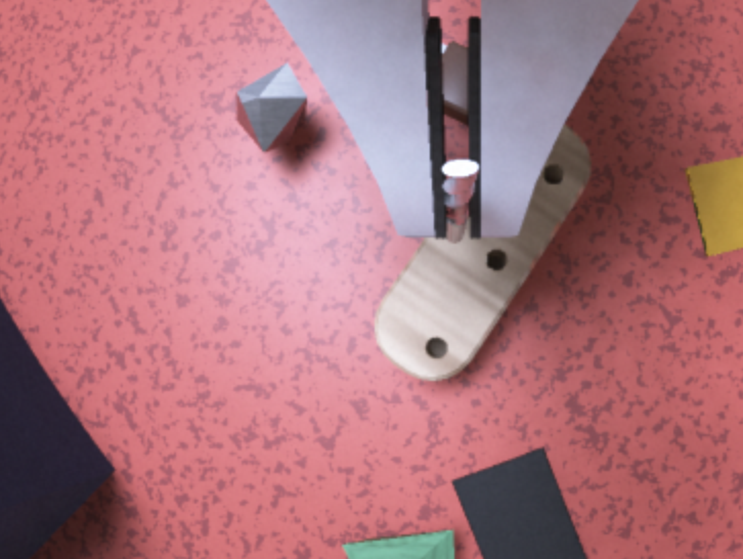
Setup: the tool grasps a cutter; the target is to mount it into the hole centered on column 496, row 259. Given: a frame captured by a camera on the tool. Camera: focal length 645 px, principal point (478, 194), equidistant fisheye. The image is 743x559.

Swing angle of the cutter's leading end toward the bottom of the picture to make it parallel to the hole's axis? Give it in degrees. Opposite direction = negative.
+1

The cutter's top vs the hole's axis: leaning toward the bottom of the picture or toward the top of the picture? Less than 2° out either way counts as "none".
none

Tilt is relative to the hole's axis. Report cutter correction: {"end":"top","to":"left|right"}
{"end":"top","to":"left"}

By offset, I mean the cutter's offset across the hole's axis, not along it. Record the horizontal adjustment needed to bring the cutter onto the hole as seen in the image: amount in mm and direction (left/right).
9.0 mm right

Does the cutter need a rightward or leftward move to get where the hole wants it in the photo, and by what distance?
Rightward, 9.0 mm

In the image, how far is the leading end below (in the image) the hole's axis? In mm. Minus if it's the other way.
-2.6

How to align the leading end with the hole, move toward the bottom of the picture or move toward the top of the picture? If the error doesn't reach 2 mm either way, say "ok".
Down

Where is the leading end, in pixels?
(454, 234)

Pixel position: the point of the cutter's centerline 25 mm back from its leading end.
(456, 214)

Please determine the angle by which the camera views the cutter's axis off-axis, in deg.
7°

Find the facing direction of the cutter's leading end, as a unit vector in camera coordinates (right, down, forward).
[-0.05, 0.18, 0.98]

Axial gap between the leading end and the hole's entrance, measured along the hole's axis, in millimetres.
Can't tell exactly when looking along the axis: probably 20 to 35 mm. A look from the side would settle it.

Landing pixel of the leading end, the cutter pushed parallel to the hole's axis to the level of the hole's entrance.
(456, 248)

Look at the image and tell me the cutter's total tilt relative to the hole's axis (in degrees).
3°
